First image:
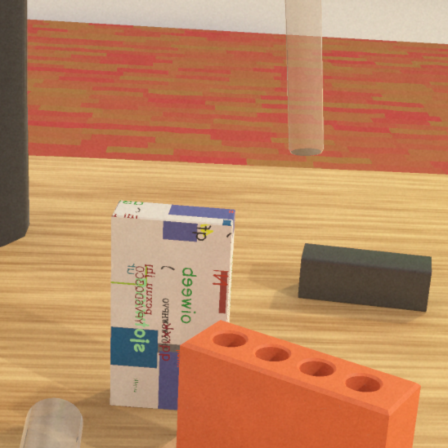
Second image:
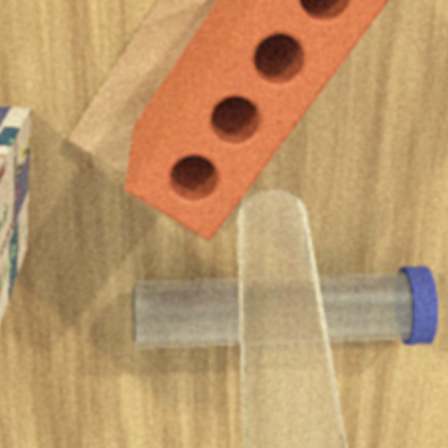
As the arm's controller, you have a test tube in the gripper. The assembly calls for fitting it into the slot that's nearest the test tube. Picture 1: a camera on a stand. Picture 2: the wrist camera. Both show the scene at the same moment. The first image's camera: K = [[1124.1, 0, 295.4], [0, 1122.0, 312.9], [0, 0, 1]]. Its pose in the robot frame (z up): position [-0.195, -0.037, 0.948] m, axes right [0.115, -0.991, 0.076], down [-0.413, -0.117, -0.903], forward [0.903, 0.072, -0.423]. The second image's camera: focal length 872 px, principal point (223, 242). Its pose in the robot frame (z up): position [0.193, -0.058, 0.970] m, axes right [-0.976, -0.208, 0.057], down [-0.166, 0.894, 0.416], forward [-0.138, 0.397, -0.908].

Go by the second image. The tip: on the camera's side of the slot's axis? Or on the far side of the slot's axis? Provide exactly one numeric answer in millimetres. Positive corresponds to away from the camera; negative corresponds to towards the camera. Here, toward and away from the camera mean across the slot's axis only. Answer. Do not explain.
-5.9
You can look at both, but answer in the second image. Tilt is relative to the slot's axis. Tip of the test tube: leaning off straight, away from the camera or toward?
Toward
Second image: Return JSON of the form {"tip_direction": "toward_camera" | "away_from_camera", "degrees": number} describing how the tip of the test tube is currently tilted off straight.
{"tip_direction": "toward_camera", "degrees": 4}
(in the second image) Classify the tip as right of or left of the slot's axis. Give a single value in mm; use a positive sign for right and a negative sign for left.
2.2
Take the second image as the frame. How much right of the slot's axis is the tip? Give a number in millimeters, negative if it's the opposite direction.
2.2
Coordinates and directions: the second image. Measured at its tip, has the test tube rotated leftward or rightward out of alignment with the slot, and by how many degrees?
Rightward, 5°
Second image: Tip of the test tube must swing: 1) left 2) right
1
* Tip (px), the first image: (306, 152)
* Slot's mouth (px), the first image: (272, 352)
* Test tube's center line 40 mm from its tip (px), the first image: (303, 29)
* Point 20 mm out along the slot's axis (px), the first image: (276, 302)
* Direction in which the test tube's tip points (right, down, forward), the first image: [0.02, 0.93, 0.38]
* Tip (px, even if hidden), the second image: (272, 217)
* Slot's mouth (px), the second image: (235, 121)
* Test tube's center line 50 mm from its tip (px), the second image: (292, 423)
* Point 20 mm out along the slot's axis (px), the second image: (241, 146)
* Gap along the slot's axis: 75.9 mm
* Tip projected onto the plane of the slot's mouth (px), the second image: (238, 96)
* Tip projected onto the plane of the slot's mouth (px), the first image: (289, 353)
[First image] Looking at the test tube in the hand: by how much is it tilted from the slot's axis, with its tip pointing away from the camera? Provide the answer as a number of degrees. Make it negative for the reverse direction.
-3
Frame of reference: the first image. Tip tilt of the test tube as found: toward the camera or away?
As found, the tip is tilted 3° toward the camera.
